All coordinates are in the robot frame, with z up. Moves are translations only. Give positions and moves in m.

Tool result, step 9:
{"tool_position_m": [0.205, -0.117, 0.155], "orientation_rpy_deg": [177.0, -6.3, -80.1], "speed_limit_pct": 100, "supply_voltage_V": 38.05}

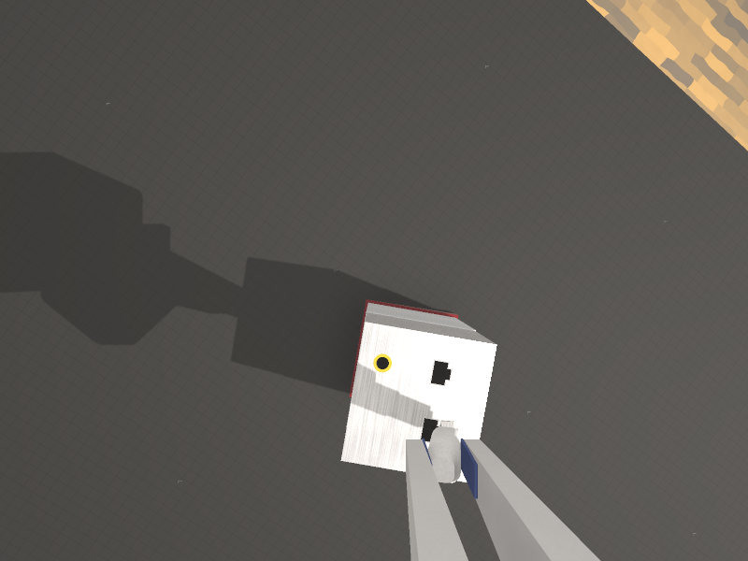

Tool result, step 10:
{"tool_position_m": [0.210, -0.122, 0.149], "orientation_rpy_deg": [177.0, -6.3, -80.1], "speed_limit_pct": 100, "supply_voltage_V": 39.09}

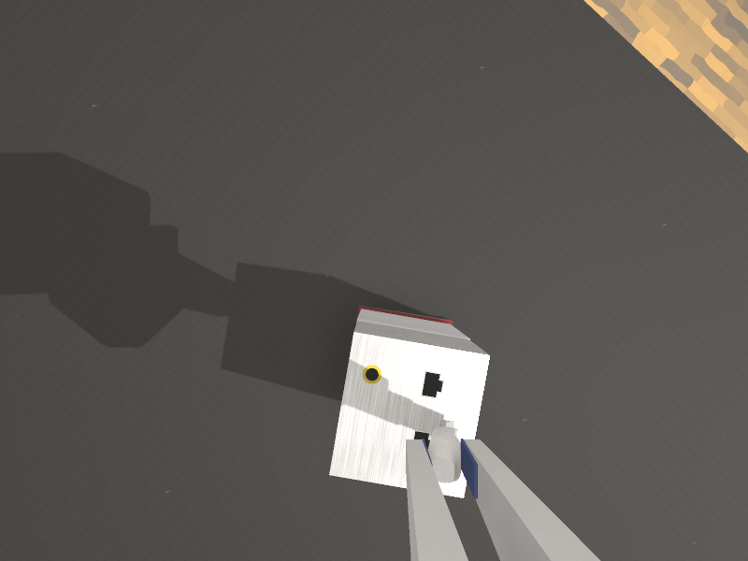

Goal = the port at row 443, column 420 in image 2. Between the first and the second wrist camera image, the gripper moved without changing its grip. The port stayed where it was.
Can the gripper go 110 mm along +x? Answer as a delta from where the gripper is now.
[0.110, 0.000, 0.000]
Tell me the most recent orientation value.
[177.0, -6.3, -80.1]
